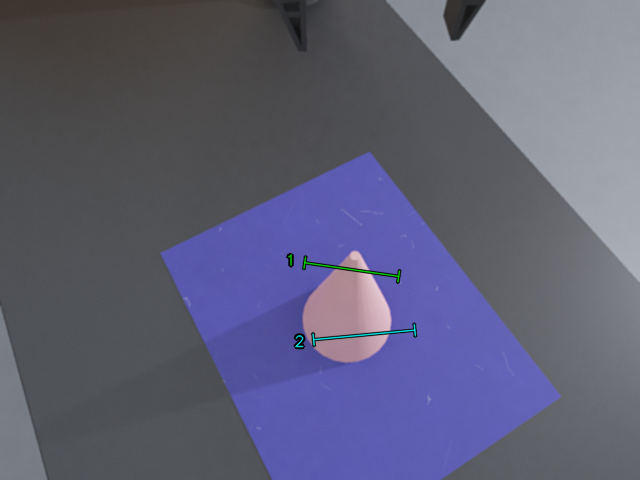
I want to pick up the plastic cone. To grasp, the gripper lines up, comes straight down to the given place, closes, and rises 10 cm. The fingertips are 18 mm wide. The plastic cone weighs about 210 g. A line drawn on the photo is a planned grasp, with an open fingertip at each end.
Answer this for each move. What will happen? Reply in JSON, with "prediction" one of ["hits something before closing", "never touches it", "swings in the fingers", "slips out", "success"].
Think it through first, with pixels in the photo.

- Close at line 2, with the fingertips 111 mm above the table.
Open fingertips: (313, 339) and (414, 330)
Way in: clear.
Between the pads: nothing. They close 33 mm to the side of it.
Answer: {"prediction": "never touches it"}
